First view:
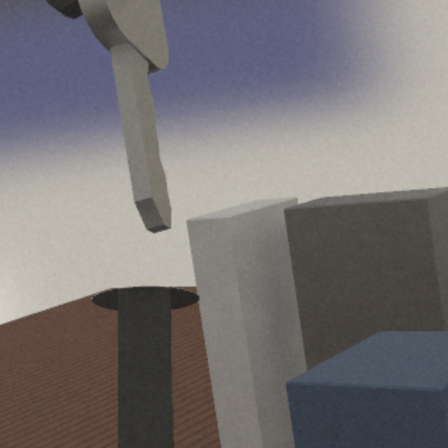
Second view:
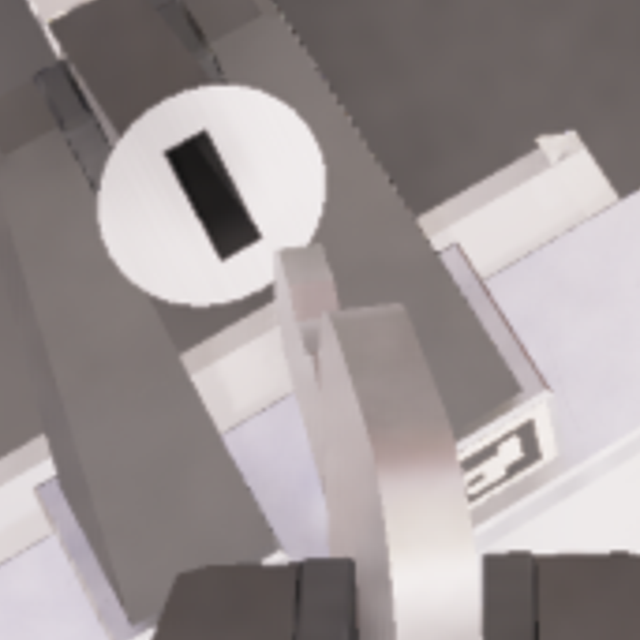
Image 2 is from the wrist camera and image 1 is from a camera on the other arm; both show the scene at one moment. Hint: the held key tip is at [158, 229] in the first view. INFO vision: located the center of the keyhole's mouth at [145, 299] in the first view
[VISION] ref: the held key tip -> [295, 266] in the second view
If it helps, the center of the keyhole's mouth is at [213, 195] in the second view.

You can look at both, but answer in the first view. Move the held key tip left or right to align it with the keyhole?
left
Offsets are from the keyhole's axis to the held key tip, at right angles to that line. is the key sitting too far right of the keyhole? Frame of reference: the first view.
yes
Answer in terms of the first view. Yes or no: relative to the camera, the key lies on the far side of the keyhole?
No
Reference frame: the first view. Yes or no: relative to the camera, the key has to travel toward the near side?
No
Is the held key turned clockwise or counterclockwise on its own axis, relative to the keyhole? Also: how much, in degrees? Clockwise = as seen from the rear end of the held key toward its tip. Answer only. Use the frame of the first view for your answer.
22 deg clockwise
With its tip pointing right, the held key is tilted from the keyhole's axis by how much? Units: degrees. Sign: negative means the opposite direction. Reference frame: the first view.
8
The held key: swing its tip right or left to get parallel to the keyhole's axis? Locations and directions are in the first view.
left
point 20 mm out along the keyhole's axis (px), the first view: [144, 153]
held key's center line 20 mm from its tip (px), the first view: [135, 88]
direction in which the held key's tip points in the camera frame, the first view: [0.18, 0.93, -0.32]
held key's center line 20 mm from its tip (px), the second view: [345, 429]
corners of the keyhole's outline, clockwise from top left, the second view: [161, 151], [206, 126], [264, 238], [220, 263]
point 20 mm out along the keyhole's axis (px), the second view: [299, 318]
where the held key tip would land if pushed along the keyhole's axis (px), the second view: [258, 217]
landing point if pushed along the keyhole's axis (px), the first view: [159, 294]
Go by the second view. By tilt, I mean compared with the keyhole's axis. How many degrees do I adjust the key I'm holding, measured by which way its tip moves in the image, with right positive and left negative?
-8°
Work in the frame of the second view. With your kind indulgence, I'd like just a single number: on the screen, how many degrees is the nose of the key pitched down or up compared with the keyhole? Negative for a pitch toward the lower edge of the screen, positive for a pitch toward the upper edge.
+3°
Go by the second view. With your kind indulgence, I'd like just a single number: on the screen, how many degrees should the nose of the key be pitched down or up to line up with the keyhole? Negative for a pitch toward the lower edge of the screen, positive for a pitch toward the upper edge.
-3°
